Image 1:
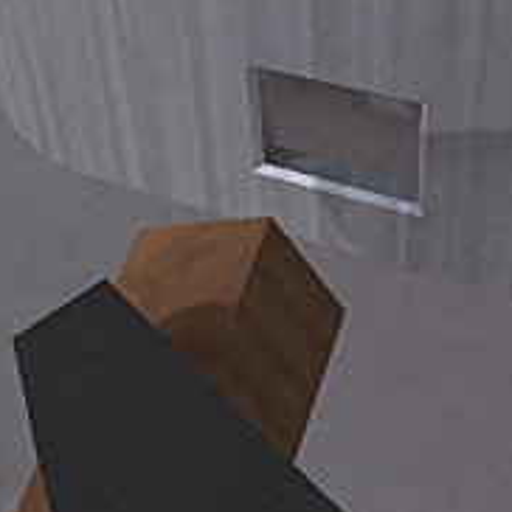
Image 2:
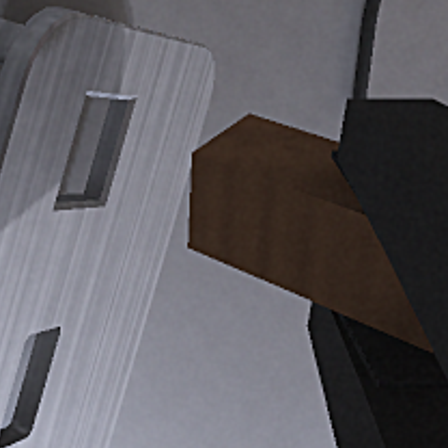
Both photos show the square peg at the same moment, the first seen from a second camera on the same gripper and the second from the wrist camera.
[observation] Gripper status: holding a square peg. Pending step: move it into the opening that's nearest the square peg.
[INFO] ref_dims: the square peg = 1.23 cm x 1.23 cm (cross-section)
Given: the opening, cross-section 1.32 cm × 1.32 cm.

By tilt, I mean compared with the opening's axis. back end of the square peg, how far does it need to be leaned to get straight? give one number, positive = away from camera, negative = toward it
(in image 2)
+8°
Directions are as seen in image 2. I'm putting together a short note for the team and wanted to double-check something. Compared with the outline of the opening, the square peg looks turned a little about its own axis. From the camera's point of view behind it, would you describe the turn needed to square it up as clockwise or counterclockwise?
Clockwise
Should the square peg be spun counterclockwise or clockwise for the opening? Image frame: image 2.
Clockwise
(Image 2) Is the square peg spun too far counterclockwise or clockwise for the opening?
Counterclockwise
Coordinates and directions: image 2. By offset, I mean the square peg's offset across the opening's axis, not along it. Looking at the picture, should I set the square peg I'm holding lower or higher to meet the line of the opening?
lower
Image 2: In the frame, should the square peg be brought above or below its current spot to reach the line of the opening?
Below
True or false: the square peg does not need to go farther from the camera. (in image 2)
True
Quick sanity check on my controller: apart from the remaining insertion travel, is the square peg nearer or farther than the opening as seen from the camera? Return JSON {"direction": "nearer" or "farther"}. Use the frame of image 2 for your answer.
{"direction": "farther"}
